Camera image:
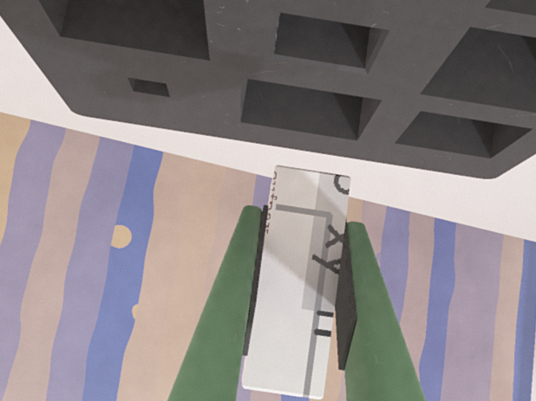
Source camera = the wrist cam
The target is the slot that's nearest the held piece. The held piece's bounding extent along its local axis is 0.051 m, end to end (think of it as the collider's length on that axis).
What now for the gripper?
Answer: It's lined up and straight, so guide it straight in.
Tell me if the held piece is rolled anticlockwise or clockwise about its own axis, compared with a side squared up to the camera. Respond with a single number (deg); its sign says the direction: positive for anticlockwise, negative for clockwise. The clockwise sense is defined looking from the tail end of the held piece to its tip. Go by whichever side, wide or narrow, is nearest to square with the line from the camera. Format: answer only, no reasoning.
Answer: -4
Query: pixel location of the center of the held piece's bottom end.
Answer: (309, 178)
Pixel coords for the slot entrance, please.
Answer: (324, 45)
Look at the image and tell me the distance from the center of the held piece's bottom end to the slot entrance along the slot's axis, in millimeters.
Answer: 36.6 mm
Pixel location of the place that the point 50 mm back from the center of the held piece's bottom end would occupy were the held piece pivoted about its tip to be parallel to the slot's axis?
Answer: (280, 384)
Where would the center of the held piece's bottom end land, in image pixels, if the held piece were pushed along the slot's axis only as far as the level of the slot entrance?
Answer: (328, 42)
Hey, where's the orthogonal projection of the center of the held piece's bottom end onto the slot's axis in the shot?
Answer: (305, 180)
